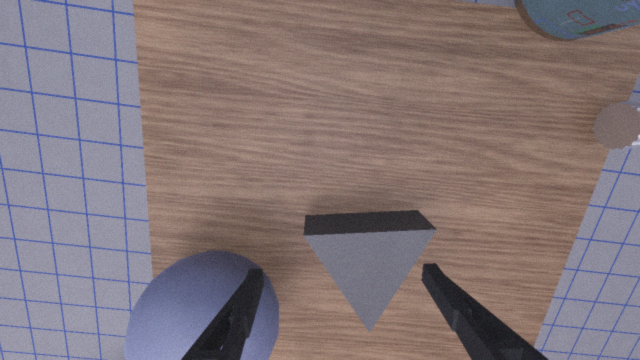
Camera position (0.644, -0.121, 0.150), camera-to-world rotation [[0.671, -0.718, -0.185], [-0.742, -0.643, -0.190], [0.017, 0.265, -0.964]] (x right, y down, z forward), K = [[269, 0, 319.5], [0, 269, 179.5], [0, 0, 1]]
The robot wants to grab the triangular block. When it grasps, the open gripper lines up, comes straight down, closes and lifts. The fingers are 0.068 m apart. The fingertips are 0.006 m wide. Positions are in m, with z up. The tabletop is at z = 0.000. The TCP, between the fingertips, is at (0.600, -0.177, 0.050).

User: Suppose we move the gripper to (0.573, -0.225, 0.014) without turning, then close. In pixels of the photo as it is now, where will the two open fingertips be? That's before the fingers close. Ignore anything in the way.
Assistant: (309, 314) and (420, 311)

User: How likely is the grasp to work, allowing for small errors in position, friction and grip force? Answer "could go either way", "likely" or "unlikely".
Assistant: could go either way

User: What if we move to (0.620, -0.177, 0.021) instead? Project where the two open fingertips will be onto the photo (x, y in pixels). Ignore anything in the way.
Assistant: (299, 216) and (430, 213)

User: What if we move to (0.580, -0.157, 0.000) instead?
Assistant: (231, 229) and (344, 226)

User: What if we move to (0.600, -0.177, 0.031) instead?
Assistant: (270, 253) and (407, 249)

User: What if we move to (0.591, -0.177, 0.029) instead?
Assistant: (260, 262) and (393, 258)

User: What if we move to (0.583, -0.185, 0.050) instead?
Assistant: (255, 311) and (407, 306)
